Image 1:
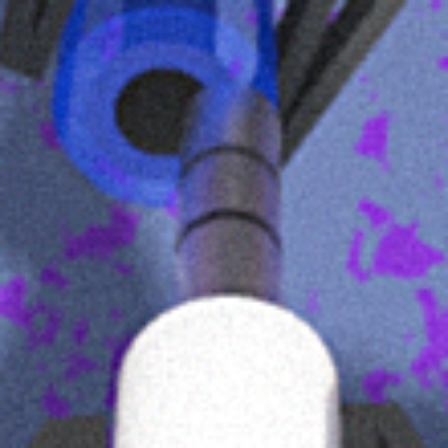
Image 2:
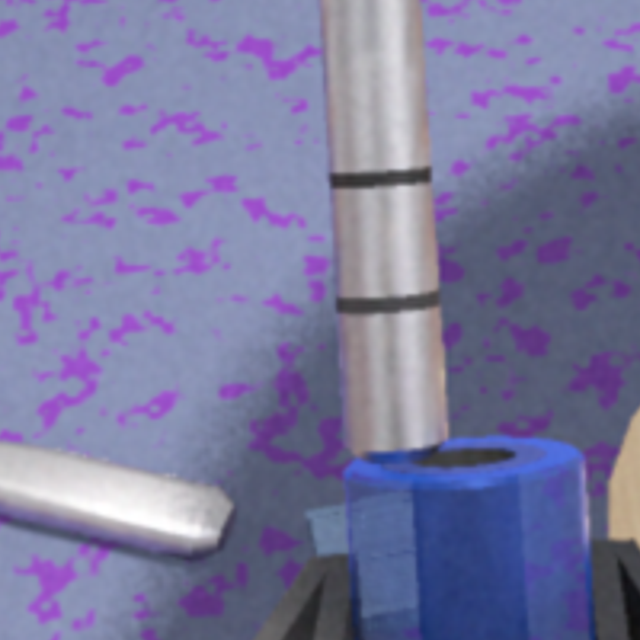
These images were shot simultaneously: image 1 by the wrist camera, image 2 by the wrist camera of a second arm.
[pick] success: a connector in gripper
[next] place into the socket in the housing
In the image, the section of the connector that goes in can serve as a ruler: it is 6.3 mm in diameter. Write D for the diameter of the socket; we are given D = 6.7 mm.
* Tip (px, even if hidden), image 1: [229, 119]
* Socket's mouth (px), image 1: [164, 112]
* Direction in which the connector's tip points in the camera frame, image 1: [0.01, -0.32, 0.95]
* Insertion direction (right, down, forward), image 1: [0.01, -0.32, 0.95]
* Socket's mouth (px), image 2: [463, 458]
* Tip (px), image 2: [397, 456]
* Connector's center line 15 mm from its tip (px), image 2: [382, 209]
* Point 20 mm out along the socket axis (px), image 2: [443, 133]
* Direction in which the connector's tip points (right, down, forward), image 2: [0.06, 1.00, -0.07]
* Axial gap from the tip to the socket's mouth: 0.6 mm
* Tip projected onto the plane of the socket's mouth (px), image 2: [397, 466]
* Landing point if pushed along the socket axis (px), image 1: [229, 114]
